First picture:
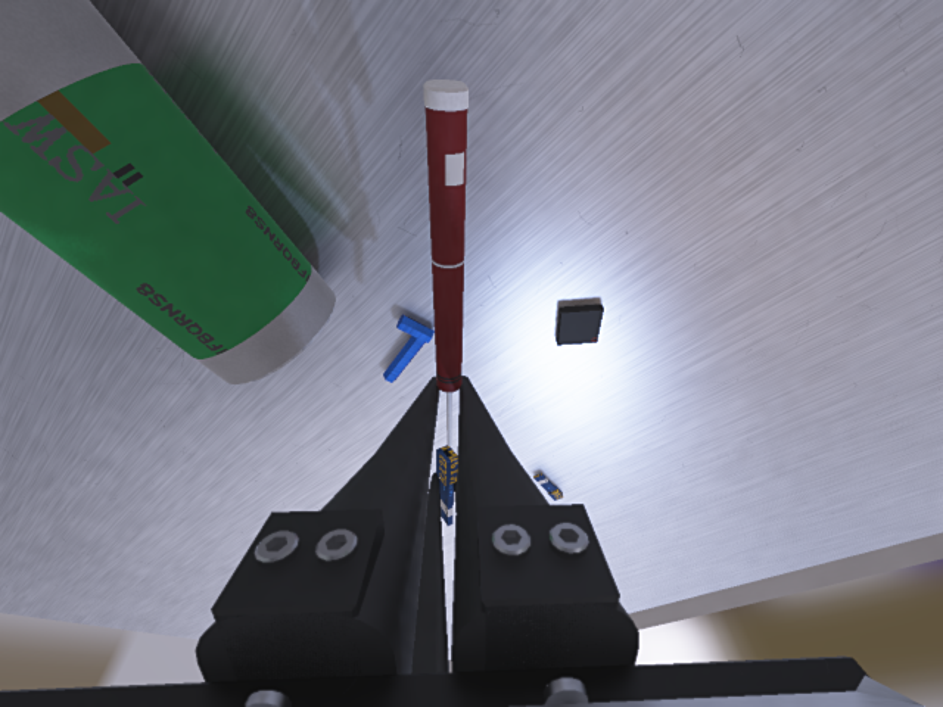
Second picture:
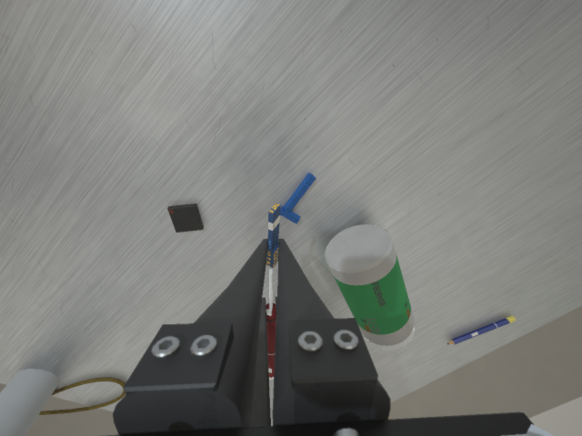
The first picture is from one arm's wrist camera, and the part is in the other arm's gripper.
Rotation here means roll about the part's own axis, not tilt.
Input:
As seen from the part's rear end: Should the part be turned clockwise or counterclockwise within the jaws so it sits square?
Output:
counterclockwise
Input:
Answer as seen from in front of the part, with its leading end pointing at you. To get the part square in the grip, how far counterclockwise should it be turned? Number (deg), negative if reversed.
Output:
-27
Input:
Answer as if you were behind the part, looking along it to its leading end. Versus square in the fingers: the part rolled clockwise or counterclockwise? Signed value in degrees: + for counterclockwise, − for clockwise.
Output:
-27
